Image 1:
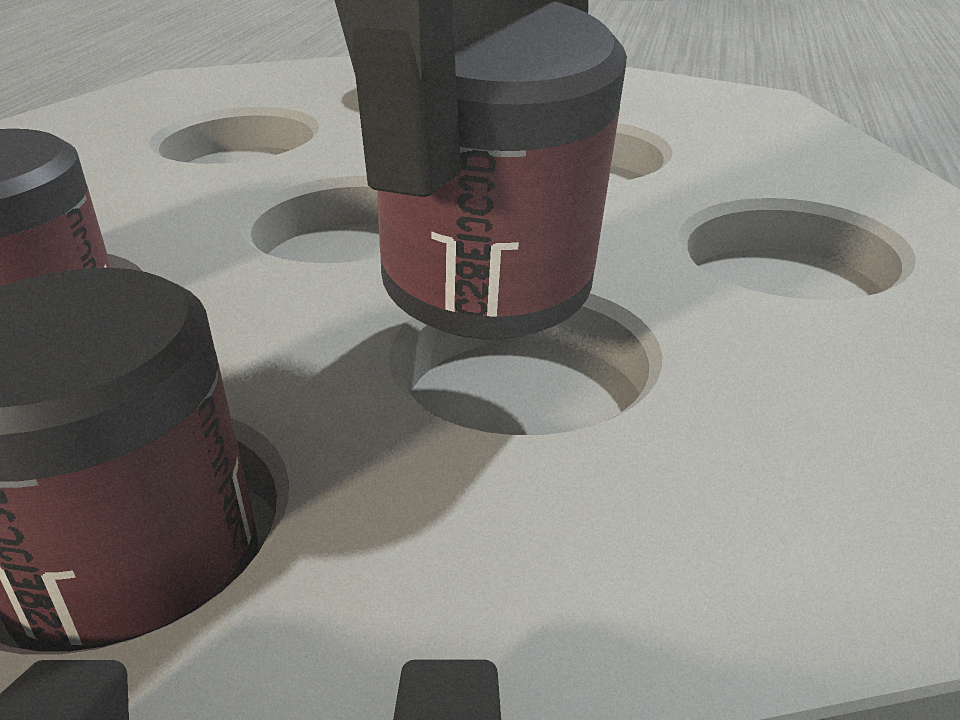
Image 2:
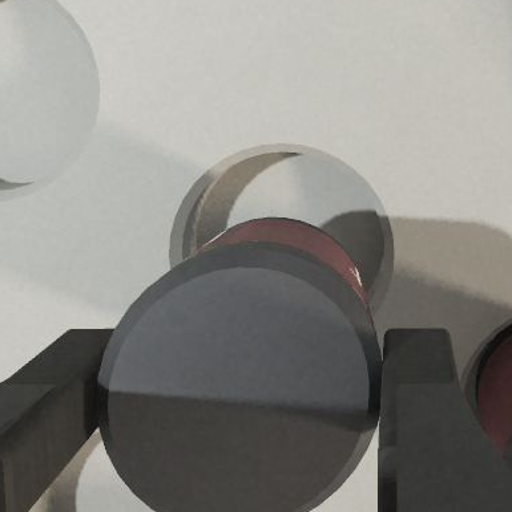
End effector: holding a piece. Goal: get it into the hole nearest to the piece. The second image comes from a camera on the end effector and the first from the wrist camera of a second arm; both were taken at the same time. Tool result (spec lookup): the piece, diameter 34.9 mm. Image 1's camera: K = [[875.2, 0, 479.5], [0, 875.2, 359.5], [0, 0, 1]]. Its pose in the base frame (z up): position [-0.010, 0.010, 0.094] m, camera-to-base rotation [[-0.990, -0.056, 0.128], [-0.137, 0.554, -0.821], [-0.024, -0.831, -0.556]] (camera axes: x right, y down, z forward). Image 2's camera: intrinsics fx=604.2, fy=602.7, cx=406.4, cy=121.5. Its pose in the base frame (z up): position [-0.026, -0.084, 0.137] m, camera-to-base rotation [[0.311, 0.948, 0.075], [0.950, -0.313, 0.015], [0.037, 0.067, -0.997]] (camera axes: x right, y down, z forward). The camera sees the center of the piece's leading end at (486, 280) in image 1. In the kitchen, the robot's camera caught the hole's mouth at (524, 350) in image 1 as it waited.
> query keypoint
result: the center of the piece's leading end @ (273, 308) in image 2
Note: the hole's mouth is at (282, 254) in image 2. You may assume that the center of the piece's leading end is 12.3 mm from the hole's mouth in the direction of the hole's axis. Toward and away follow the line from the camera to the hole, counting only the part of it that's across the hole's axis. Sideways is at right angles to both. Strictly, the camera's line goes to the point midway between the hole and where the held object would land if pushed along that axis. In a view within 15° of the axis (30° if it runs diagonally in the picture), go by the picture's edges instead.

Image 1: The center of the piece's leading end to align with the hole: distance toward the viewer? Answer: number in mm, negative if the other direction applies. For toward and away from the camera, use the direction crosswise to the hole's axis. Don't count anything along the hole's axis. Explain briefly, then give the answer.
Image 1: leading end at (486, 280), hole at (524, 350)
Image 2: leading end at (273, 308), hole at (282, 254)
Let g be the gap along the axis, d the offset away from image 1's camera, and s the offset to the right in image 1
s ≈ -6.3 mm
In image 1 it looks 11.7 mm out along the axis: 0.84 g + 0.55 d + 0.01 s = 11.7
In image 2 it looks 9.4 mm out along the axis: 0.32 g + 0.78 d - 0.54 s = 9.4
Solving: g = 12.3 mm, d = 2.7 mm
=> 2.7
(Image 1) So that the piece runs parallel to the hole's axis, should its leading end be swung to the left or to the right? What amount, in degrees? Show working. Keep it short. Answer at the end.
Leading end at (486, 280)
30 mm back along its center line: (496, 111)
If it were straight, that would be at (482, 101)
The difference has a component of 13.6 px to the right
At about 6.85 px/mm, that's 13.6 / 6.85 = 2.0 mm
Its back end leans asin(2.0 / 30) = 4° that way, so its leading end points to the left
=> 4 deg right
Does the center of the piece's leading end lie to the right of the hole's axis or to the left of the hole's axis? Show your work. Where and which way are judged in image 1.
Leading end at (486, 280), hole at (524, 350)
Gap along the axis ≈ 12.3 mm
Pushed straight in, it lands at (488, 342)
Its miss has a component of 36.2 px to the left
Scale that way ≈ 5.77 px/mm
Offset = 36.2 / 5.77 = 6.3 mm
=> left
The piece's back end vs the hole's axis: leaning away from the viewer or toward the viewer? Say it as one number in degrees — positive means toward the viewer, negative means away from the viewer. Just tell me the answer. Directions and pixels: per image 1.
8
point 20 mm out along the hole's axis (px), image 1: (524, 245)
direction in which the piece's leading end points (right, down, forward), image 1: [-0.04, 0.75, 0.66]
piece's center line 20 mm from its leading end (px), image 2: (261, 341)
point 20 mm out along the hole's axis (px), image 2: (263, 286)
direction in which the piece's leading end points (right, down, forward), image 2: [-0.13, 0.05, 0.99]
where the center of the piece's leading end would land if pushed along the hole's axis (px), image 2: (283, 286)
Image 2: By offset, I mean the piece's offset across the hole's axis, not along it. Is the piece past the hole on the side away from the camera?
Yes
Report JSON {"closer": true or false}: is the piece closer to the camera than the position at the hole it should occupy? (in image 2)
{"closer": false}
